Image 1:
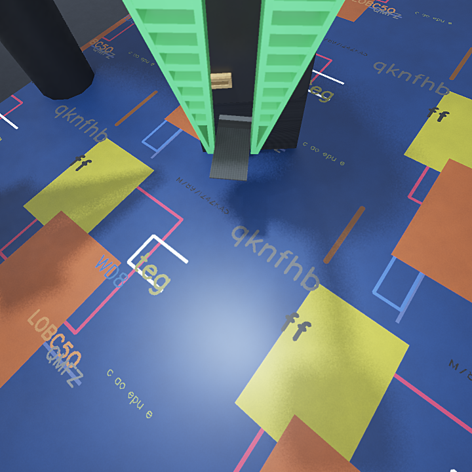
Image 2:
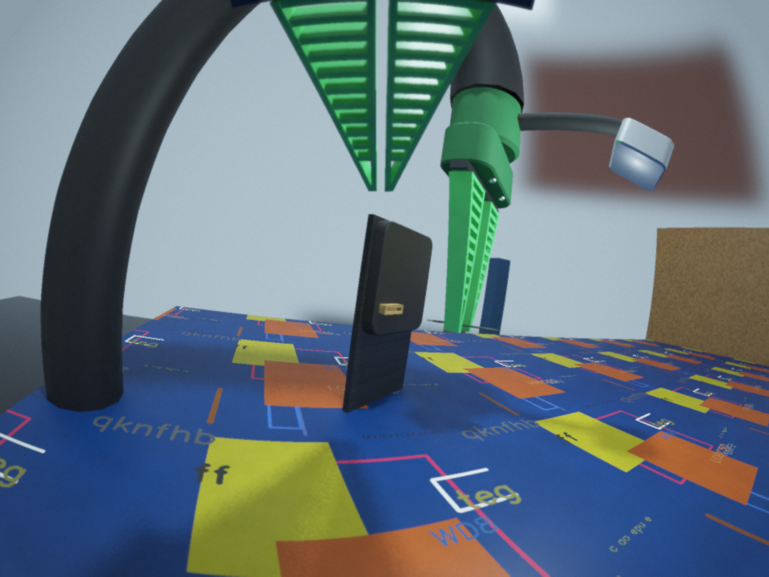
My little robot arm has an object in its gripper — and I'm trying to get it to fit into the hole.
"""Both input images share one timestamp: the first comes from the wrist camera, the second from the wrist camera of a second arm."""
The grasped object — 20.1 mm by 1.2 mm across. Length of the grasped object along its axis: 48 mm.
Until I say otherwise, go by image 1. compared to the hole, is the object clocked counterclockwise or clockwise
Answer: clockwise
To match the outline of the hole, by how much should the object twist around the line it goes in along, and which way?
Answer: Anticlockwise, 4°.
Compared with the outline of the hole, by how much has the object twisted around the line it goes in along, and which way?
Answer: Clockwise, 4°.
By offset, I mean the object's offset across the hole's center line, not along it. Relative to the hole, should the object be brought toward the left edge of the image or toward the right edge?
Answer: It should be brought toward the left edge.
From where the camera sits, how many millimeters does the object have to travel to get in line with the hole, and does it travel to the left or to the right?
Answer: 15.7 mm, to the left
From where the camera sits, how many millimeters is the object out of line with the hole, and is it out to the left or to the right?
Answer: 15.7 mm, to the right
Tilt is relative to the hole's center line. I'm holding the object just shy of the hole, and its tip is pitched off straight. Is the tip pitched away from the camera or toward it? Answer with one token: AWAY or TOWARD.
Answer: AWAY
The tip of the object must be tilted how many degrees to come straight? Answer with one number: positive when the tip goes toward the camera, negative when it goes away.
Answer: +2°
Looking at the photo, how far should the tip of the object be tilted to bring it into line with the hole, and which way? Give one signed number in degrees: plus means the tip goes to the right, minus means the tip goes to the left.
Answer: -5°
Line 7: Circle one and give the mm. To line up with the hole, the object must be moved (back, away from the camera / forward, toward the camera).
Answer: Forward, toward the camera, 2.2 mm
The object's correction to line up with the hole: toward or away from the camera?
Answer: Toward
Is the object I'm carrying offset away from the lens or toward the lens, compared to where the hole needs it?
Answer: It's offset away from the lens.
